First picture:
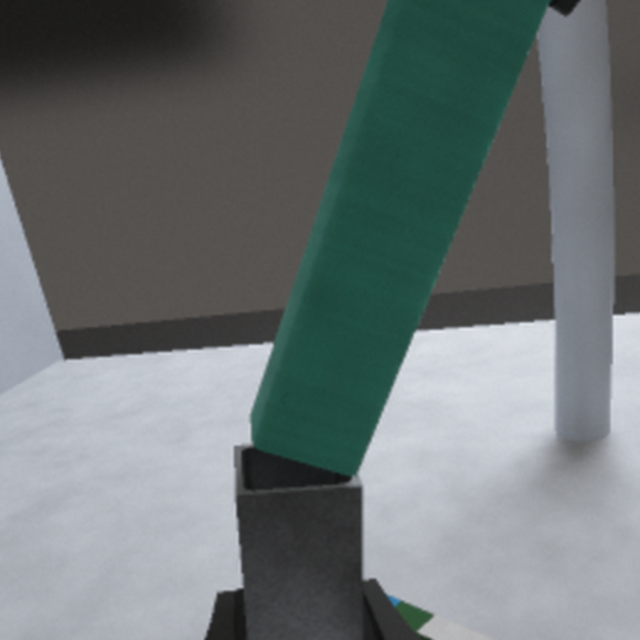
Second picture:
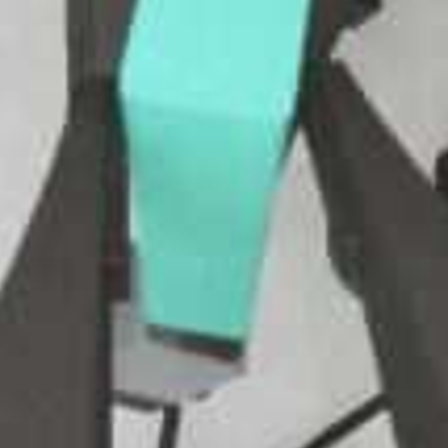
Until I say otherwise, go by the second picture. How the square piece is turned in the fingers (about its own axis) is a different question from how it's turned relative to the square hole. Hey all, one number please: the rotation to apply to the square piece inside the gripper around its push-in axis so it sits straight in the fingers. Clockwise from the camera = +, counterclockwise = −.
-15°
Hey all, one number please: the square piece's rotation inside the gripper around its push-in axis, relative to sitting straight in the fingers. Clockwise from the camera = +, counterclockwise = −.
15°
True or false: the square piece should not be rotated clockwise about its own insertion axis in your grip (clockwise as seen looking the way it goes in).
True
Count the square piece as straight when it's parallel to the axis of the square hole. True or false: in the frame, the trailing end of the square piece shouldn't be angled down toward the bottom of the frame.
False
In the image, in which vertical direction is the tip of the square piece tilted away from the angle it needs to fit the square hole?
Down
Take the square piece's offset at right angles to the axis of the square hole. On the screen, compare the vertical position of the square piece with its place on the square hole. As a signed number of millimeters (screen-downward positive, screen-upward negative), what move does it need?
+3 mm
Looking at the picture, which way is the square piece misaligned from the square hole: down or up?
Up
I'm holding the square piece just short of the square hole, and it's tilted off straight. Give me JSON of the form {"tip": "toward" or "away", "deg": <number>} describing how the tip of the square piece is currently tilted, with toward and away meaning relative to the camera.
{"tip": "away", "deg": 18}
